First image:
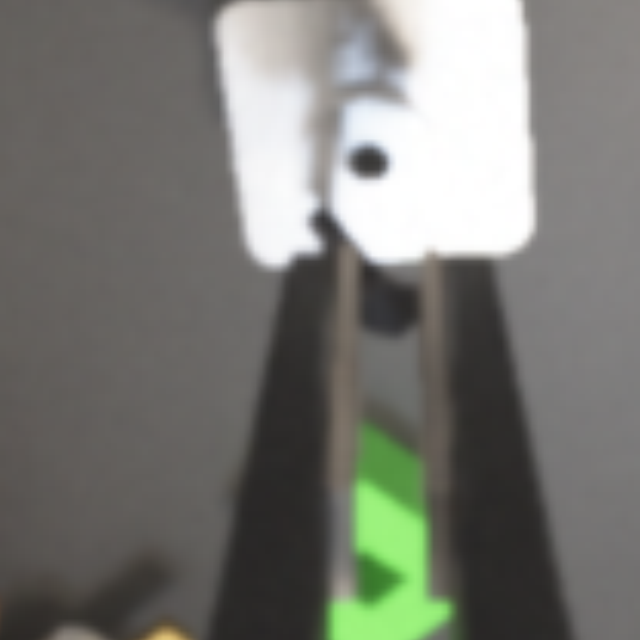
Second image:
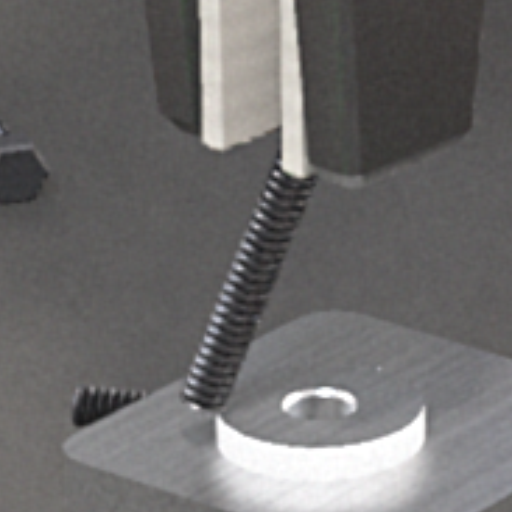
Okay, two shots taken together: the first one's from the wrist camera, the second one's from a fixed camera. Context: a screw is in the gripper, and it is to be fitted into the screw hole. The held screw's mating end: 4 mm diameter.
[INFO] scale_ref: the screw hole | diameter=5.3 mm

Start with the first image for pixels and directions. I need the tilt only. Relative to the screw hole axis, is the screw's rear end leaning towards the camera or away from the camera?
towards
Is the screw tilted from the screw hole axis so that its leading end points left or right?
left
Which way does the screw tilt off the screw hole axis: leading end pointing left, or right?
left
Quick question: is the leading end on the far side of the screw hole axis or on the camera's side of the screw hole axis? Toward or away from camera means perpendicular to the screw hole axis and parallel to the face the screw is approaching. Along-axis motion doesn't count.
far side
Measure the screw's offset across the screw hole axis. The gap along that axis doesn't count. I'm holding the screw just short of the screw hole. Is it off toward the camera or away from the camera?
It's off away from the camera.
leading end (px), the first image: (320, 220)
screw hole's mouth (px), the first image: (369, 163)
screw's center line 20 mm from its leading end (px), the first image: (362, 272)
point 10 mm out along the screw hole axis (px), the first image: (368, 207)
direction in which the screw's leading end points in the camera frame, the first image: [-0.27, -0.25, 0.93]
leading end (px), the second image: (201, 404)
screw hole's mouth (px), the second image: (320, 404)
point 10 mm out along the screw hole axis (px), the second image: (318, 290)
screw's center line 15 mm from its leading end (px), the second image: (265, 243)
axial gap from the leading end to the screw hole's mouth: 1 mm
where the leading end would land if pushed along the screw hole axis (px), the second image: (201, 413)
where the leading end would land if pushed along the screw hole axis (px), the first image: (320, 217)
